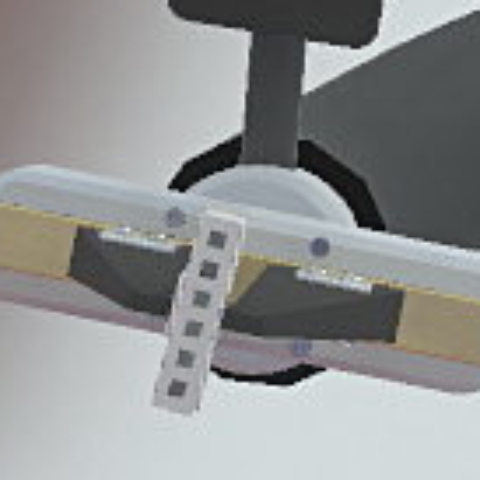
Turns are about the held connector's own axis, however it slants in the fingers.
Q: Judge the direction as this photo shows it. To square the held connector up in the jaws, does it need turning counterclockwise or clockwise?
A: counterclockwise
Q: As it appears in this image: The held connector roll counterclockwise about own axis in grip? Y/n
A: no
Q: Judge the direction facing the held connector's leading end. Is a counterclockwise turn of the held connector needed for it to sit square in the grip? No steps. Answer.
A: yes
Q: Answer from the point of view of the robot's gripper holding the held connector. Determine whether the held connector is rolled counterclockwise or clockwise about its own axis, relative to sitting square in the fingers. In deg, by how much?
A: 4° counterclockwise
